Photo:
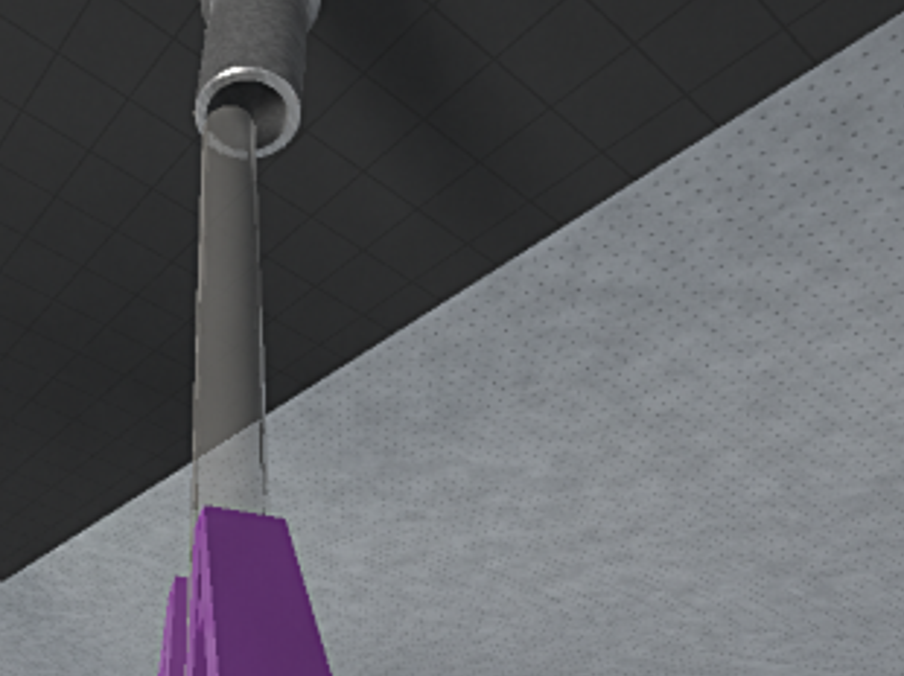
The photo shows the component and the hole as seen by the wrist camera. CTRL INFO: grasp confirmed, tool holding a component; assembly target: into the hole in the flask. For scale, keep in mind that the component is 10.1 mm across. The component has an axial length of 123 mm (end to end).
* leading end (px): [228, 131]
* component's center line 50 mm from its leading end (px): [229, 291]
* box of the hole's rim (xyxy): [206, 80, 288, 150]
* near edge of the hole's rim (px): [251, 80]
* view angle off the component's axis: 27.6°
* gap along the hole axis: 0.0050 m
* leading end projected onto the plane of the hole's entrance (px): [230, 113]
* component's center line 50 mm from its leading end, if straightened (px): [203, 339]
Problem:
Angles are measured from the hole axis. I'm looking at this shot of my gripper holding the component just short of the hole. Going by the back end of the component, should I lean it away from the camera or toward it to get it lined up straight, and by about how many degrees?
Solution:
Away from the camera, 12.7°
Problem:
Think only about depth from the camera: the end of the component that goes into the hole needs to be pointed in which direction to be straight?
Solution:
Toward the camera
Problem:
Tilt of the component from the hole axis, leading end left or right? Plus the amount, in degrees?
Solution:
left, 3.9°
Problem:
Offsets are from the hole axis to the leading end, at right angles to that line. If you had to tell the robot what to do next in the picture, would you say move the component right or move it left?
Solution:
I'd say move it right.
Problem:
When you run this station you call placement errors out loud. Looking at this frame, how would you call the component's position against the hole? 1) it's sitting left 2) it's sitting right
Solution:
1
